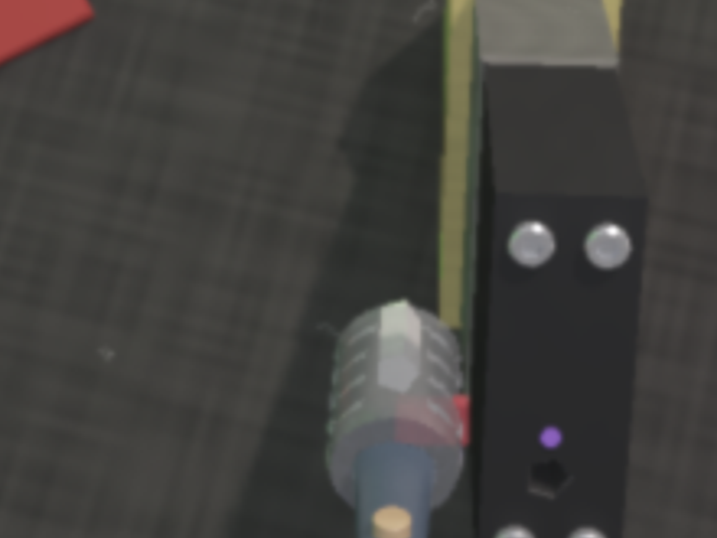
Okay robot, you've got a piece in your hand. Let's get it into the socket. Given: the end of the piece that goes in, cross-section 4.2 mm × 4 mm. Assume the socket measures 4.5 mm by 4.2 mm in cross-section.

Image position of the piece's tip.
[398, 318]

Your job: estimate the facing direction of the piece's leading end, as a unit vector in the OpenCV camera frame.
[0.00, -0.31, 0.95]

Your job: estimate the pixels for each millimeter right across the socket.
9.1

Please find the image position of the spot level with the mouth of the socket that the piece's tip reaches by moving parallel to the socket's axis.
[399, 280]

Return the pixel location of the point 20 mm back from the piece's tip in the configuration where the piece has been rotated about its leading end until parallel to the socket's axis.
[396, 423]

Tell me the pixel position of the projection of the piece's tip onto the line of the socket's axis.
[552, 522]

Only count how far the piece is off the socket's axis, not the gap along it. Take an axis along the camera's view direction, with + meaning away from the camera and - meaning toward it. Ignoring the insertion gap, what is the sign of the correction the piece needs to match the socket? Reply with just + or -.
+

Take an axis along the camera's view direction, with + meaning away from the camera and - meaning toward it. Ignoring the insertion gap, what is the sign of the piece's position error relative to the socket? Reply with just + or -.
-
